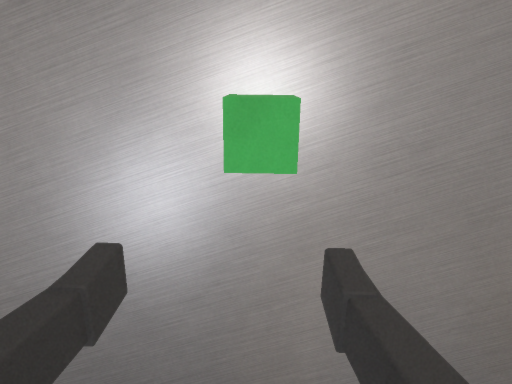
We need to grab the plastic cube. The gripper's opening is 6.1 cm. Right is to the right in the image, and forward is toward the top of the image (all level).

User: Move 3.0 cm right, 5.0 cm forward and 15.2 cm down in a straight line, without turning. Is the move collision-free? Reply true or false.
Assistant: false
